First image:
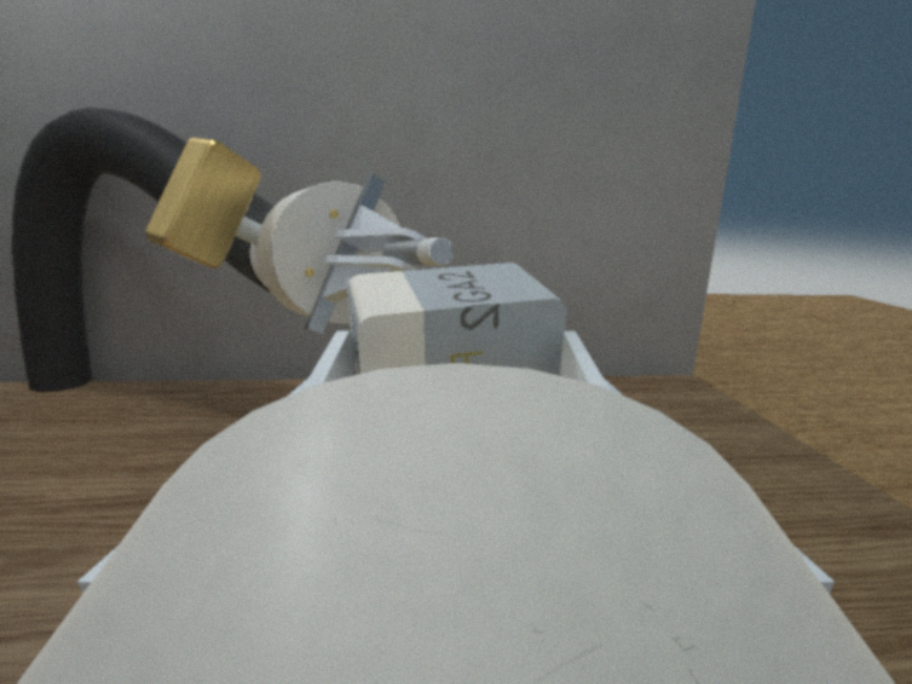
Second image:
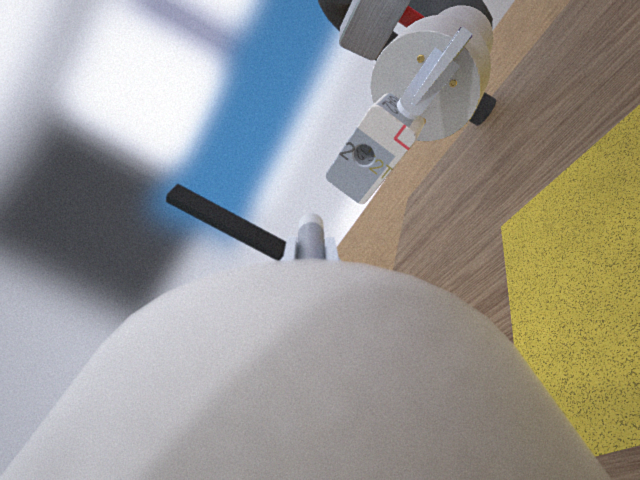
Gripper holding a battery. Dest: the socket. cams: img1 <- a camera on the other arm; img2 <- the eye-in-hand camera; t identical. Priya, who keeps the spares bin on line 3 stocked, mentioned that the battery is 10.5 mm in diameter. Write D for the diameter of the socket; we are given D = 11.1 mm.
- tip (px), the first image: (441, 251)
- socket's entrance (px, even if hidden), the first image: (437, 305)
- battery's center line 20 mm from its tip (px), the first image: (417, 252)
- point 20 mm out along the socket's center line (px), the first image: (423, 283)
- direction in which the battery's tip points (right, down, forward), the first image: [0.52, 0.13, -0.84]
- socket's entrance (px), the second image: (363, 155)
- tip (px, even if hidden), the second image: (311, 224)
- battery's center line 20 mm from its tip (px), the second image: (311, 244)
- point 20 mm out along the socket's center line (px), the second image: (352, 168)
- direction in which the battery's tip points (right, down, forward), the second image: [-0.02, -0.41, 0.91]
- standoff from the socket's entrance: 56.1 mm
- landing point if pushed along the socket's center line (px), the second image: (349, 176)
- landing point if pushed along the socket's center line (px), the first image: (485, 302)

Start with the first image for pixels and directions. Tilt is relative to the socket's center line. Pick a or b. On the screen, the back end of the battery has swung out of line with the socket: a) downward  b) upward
a

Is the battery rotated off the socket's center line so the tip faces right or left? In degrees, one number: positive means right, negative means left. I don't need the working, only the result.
17

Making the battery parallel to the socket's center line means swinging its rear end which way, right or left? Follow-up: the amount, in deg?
right, 17°

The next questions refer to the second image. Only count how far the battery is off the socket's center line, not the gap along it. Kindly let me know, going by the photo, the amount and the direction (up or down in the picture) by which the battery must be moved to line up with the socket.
Up, 12.6 mm
